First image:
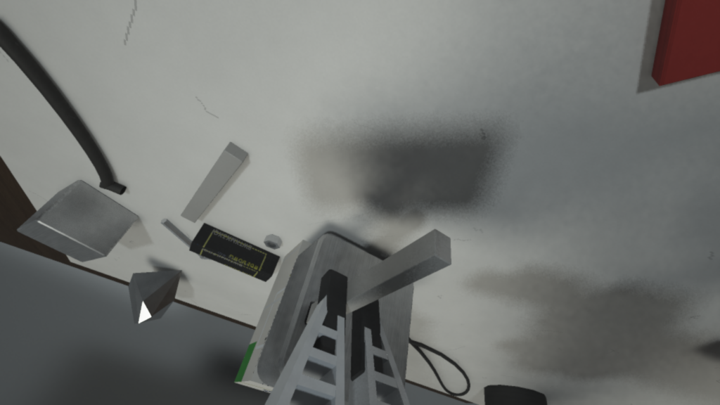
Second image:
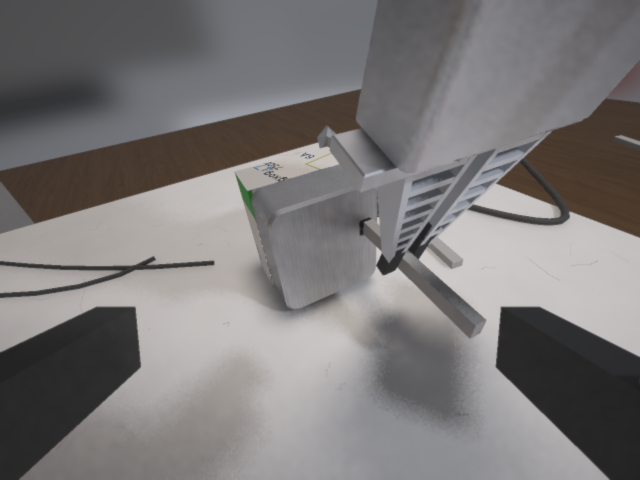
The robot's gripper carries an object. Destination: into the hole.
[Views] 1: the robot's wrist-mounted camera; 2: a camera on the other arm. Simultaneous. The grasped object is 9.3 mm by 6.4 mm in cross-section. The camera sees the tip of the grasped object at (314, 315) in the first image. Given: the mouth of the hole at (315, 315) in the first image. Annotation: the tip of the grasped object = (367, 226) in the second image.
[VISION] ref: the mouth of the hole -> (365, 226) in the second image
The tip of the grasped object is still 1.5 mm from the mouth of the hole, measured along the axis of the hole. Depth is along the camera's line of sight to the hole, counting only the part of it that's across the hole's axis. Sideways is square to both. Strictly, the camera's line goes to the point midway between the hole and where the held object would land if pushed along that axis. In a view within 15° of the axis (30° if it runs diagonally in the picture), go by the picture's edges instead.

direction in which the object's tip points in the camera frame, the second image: [-0.45, -0.55, 0.70]
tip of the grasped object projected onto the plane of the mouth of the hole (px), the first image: (313, 316)
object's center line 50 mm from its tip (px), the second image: (425, 279)
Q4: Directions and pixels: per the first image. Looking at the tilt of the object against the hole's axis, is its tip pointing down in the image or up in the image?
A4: down
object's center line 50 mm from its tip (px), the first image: (377, 281)
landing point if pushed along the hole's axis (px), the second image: (366, 225)
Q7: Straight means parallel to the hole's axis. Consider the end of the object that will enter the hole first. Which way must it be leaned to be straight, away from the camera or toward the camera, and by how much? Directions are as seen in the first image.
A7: Away from the camera, 2°
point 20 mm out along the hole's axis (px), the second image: (385, 243)
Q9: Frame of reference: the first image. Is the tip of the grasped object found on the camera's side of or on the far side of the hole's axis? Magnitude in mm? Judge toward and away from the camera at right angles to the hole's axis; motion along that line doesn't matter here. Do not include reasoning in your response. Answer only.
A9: camera's side, 1 mm
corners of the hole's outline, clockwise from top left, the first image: (311, 301), (325, 307), (319, 329), (304, 324)
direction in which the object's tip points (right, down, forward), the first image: [-0.54, 0.49, 0.68]
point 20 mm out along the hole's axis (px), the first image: (335, 306)
